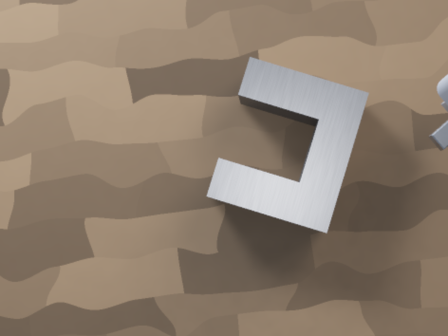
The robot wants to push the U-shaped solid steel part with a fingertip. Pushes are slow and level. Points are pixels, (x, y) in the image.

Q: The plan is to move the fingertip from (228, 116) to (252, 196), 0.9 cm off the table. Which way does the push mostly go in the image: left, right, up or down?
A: down

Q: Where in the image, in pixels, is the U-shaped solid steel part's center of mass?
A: (295, 149)

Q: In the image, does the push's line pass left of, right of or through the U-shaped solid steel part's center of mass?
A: Left of it

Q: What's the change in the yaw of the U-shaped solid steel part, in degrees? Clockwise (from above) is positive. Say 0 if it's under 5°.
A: -26
